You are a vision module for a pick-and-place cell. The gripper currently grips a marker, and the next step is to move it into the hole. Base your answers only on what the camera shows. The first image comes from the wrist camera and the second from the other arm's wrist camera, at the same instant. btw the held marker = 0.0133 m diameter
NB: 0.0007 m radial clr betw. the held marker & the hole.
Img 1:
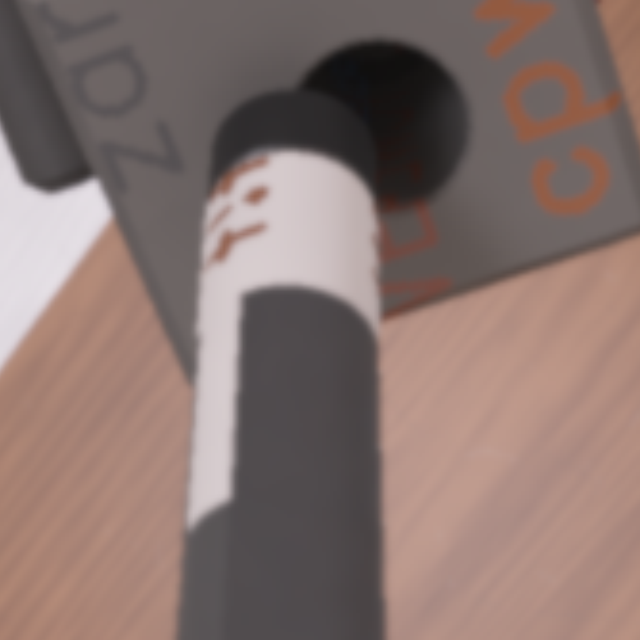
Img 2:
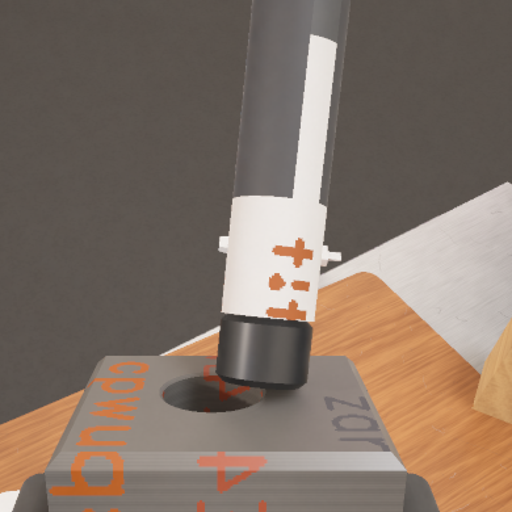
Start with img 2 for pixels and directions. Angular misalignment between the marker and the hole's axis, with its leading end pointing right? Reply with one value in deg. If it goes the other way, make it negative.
-5
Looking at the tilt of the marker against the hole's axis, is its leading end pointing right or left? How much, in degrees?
left, 5°
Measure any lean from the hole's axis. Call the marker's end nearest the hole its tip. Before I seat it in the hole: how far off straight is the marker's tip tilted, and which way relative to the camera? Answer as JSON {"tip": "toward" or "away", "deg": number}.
{"tip": "toward", "deg": 15}
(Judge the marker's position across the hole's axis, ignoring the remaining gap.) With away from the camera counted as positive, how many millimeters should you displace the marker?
1.1 mm
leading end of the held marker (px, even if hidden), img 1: (293, 151)
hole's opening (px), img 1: (378, 130)
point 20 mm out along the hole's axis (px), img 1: (385, 218)
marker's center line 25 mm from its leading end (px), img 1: (288, 351)
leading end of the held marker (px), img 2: (260, 383)
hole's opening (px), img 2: (212, 390)
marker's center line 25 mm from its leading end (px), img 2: (279, 207)
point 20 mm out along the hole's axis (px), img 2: (211, 255)
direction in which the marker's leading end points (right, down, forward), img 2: [-0.10, 0.99, 0.11]
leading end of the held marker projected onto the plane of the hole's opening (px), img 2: (260, 394)
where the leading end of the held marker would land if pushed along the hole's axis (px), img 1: (293, 145)
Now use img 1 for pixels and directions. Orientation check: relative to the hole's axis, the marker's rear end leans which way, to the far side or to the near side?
far side
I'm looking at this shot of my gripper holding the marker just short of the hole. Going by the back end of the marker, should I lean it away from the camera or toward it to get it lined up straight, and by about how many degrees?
Toward the camera, 16°
